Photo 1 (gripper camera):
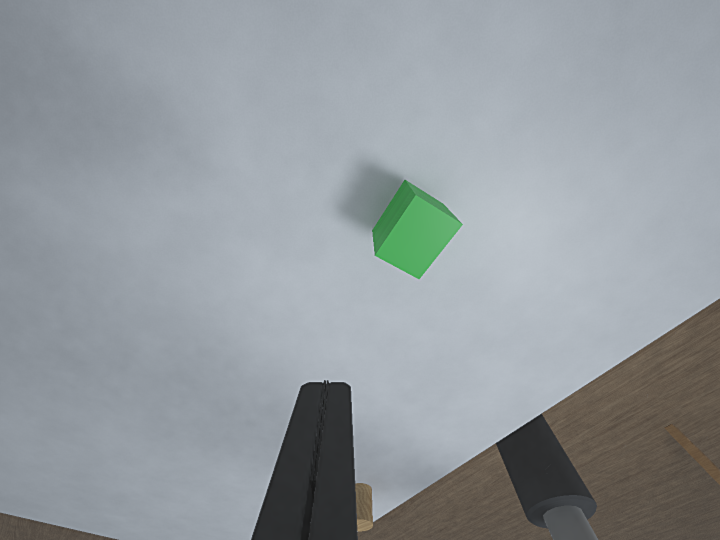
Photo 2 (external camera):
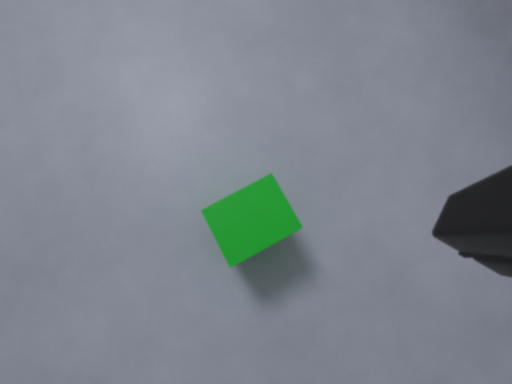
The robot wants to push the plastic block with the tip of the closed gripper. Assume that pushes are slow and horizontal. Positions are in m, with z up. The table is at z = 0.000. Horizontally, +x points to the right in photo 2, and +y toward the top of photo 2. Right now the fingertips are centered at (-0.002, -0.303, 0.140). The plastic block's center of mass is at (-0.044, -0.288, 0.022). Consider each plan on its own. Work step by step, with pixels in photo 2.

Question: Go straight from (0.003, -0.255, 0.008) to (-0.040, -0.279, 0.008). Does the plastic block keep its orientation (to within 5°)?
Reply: Center of mass: (251, 223)
Path: (323, 175) to (258, 210)
Looking along the push, its line passes 0.007 m right of the center of mass.
Pushing on the right turns it counterclockwise.
Answer: No

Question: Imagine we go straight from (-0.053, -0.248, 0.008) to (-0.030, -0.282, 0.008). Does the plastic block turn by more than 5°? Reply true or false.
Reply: Center of mass: (251, 223)
Path: (238, 164) to (274, 215)
Looking along the push, its line passes 0.016 m left of the center of mass.
Pushing on the left turns it clockwise.
Answer: true

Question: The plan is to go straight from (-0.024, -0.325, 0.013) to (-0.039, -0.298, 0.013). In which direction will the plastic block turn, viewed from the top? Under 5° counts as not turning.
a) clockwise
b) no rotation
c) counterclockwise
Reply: Center of mass: (251, 223)
Path: (285, 286) to (260, 240)
The line of the push goes through the center of mass.
That leaves almost no lever to turn it.
Answer: b

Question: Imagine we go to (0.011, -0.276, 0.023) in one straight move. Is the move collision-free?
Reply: Path of the gripper's tip: (470, 234) to (343, 201)
Height above the table: 0.140 m to 0.023 m
Nothing is in the way.
Answer: Yes

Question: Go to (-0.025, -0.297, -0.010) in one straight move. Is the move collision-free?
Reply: Path of the gripper's tip: (470, 234) to (280, 240)
Height above the table: 0.140 m to -0.010 m
After 0.098 m, a finger hits the plastic block at (300, 228).
Answer: No.
